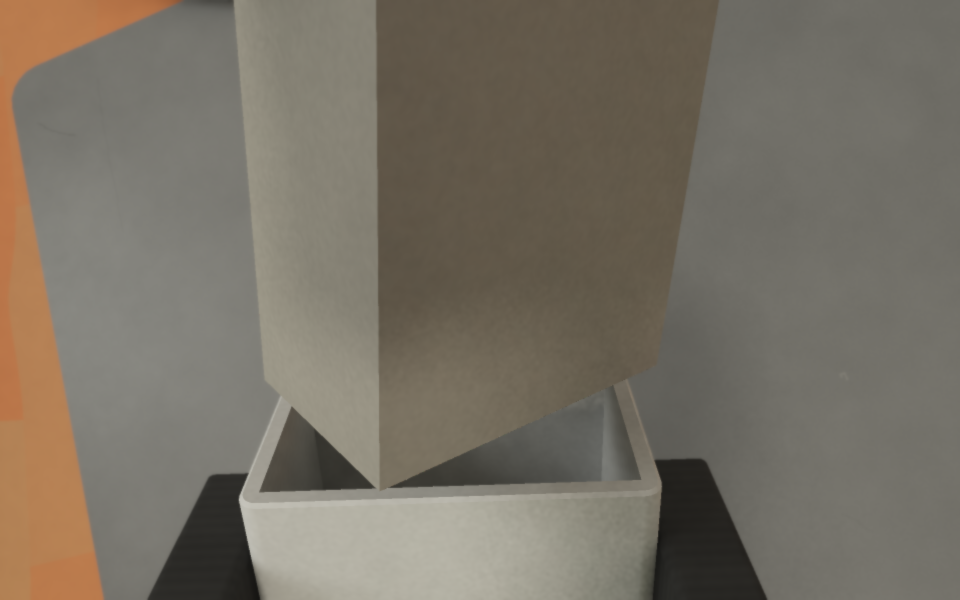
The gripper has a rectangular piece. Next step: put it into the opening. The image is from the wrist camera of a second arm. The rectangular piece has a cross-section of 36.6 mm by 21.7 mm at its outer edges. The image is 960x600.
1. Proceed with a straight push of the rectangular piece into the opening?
No. Tilt the rectangular piece's rear end 5° left, pivoting on its tip. Turn it 39° clockwise, as seen from its rear end. Move the rectangular piece 1.9 mm left and 3.8 mm to the far side. Then guide it straight in.
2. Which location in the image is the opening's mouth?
x=452, y=418
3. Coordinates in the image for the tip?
x=467, y=381
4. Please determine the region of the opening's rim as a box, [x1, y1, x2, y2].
[258, 360, 641, 492]
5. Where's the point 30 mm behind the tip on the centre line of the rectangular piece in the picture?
x=482, y=102
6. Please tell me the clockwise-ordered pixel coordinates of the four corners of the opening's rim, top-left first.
x=305, y=370, x=605, y=360, x=641, y=479, x=258, y=492
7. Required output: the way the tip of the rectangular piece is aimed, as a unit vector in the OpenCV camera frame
[-0.05, 0.90, 0.44]
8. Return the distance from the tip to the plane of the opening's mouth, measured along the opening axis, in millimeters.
7.2 mm
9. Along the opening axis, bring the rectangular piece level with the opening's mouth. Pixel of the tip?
x=470, y=436
